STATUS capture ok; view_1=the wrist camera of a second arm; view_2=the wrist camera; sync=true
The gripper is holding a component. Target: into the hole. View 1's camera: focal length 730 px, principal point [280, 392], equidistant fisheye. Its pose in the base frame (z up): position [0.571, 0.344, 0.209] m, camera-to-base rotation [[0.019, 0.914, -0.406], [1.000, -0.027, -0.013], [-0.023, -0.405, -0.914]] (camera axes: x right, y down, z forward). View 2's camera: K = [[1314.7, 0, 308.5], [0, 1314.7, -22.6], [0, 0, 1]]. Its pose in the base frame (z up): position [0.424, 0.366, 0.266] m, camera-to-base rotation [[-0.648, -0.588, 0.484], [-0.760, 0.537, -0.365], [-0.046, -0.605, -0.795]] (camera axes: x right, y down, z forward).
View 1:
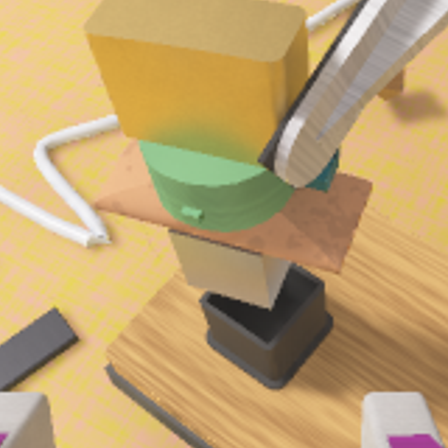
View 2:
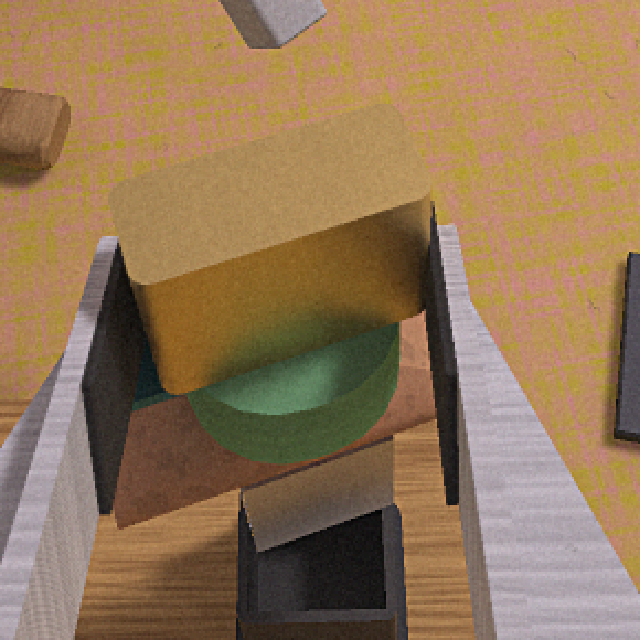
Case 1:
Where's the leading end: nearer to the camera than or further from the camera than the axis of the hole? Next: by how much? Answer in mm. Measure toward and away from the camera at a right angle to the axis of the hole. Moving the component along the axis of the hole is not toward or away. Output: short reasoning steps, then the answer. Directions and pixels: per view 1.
View 1: leading end at [246, 261], hole at [262, 292]
View 2: leading end at [304, 463], hole at [315, 538]
Let g be the gap along the axis, d the offset away from view 1's camera, and s the offset to the right in view 1
s ≈ -2.3 mm
In view 1 it looks 7.7 mm out along the axis: 0.48 g + 0.88 d + 0.01 s = 7.7
In view 2 it looks 10.3 mm out along the axis: 0.32 g - 0.69 d - 0.65 s = 10.3
Solving: g = 21.3 mm, d = -2.9 mm
Final answer: 2.9 mm nearer

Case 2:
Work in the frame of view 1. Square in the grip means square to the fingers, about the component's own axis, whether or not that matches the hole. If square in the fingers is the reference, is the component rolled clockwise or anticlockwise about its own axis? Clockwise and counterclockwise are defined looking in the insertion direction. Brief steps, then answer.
Across its leading end, its midline runs from [208, 251] to [285, 273]
Square in the fingers, that would run from [214, 241] to [278, 283]
So it's rolled about 18° anticlockwise
Final answer: anticlockwise

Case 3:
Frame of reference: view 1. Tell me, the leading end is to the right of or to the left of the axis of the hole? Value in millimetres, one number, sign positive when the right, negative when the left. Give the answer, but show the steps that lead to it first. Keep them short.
Leading end at [246, 261], hole at [262, 292]
Gap along the axis ≈ 21.2 mm
Pushed straight in, it lands at [255, 303]
Its miss has a component of 8.8 px to the left
Scale that way ≈ 3.89 px/mm
Offset = 8.8 / 3.89 = 2.3 mm
Final answer: -2.3

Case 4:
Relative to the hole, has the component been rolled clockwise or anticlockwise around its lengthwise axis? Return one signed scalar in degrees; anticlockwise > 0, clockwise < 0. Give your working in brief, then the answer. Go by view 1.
Across its leading end, its midline runs from [208, 251] to [285, 273]
Matched to the hole, that would run from [214, 241] to [278, 283]
So it's rolled about 18° anticlockwise
Final answer: 18

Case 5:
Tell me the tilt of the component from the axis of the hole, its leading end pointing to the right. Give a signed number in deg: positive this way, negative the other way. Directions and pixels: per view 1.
0

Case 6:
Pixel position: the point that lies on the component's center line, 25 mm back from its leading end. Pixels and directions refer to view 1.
[232, 199]

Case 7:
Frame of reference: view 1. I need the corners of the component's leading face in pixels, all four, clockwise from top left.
[223, 218], [299, 239], [270, 309], [191, 285]

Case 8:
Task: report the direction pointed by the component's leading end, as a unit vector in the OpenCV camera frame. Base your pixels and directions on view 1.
[0.07, 0.35, 0.94]

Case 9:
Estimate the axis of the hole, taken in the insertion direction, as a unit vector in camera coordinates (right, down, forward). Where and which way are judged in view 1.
[0.07, 0.35, 0.94]

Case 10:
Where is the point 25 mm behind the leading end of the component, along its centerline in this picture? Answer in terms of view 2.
[294, 389]

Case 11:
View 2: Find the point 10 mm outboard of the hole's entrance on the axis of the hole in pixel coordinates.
[312, 515]

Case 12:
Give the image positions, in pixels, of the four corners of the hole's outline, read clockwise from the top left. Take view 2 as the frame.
[249, 473], [379, 469], [386, 608], [247, 612]

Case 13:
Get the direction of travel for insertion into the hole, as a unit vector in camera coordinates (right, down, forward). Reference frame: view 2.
[0.05, 0.67, 0.74]

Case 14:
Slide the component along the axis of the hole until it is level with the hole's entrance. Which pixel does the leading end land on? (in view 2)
[310, 515]
